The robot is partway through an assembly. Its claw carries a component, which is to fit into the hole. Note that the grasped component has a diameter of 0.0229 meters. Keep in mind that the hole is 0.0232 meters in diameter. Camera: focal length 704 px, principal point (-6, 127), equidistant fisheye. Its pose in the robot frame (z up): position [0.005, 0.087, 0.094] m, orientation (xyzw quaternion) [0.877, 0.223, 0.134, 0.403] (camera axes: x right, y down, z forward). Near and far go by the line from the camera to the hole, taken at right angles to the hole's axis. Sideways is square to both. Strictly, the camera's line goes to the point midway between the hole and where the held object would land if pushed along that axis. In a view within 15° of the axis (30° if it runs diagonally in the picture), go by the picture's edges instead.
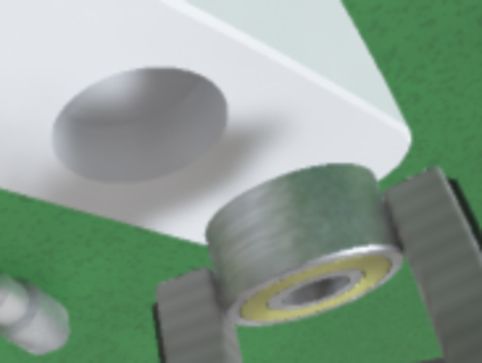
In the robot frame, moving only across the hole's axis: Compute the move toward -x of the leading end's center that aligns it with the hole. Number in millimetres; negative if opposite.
15.8

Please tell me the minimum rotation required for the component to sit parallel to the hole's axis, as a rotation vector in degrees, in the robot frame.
[-3, -5, 0]

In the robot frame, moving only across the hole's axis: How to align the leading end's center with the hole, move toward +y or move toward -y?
-y

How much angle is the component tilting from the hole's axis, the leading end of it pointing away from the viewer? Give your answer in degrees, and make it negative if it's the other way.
-5.9

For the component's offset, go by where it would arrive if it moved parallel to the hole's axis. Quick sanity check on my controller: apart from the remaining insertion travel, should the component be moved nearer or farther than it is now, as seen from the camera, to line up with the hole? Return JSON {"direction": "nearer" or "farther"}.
{"direction": "nearer"}

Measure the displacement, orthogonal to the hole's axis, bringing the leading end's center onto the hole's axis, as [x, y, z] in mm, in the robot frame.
[-15.8, -7.7, 0.0]

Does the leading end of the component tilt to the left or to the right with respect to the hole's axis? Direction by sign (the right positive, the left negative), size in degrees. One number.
0.0

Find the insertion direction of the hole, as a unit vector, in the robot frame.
[0.00, 0.00, -1.00]
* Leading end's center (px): (292, 212)
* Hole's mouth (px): (141, 130)
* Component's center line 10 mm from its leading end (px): (314, 285)
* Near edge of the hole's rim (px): (115, 73)
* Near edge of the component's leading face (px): (288, 172)
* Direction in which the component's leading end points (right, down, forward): [-0.10, -0.82, 0.56]
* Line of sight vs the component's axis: 68.1°

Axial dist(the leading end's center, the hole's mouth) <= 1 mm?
No
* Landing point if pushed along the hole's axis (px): (263, 130)
